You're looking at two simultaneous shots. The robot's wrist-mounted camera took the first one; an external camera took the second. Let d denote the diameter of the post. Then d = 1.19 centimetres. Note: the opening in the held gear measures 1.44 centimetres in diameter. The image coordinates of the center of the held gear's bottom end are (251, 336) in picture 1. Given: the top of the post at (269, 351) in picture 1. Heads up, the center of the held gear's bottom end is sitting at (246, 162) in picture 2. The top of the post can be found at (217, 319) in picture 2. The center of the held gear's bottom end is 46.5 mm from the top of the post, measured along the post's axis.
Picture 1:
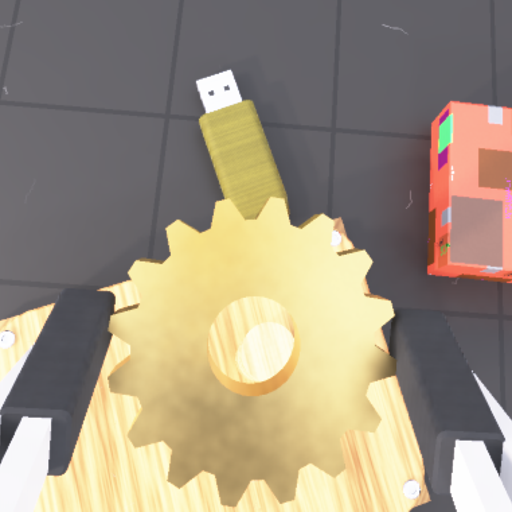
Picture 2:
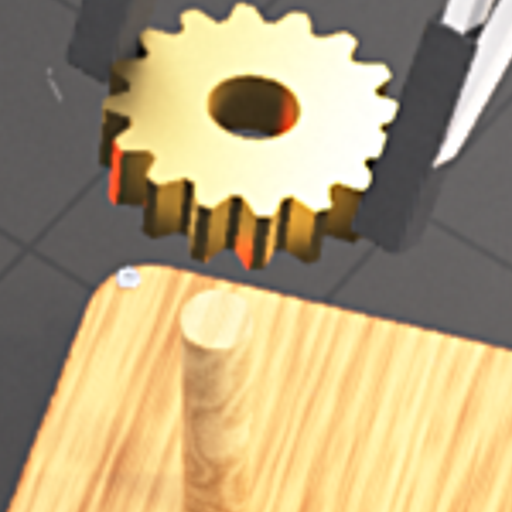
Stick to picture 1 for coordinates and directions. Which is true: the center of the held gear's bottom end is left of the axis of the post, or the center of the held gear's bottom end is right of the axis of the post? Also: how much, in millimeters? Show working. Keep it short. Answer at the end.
Leading end at (251, 336), post at (269, 351)
Gap along the axis ≈ 46.5 mm
Pushed straight on, it lands at (242, 346)
Its miss has a component of 26.4 px left
Scale that way ≈ 4.68 px/mm
Offset = 26.4 / 4.68 = 5.6 mm
=> Left, 5.6 mm
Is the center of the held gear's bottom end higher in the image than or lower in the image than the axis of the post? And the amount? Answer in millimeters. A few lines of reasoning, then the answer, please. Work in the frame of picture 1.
Leading end at (251, 336), post at (269, 351)
Gap along the axis ≈ 46.5 mm
Pushed straight on, it lands at (242, 346)
Its miss has a component of 5.4 px up in the image
Scale that way ≈ 5.04 px/mm
Offset = 5.4 / 5.04 = 1.1 mm
=> Higher, 1.1 mm
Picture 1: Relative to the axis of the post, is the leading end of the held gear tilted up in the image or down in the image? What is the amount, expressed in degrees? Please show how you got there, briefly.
Leading end at (251, 336)
10 mm back along its center line: (253, 344)
If it were straight, that would be at (253, 333)
The difference has a component of 10.6 px down in the image
At about 6.89 px/mm, that's 10.6 / 6.89 = 1.5 mm
Its back end leans asin(1.5 / 10) = 9° that way, so its leading end points up in the image
=> Up, 9°
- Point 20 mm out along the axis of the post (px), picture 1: (275, 348)
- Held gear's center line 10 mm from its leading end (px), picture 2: (252, 114)
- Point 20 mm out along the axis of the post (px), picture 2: (218, 246)
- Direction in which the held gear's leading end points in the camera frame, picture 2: [-0.08, 0.63, 0.77]
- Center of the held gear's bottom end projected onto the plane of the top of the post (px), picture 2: (242, 339)
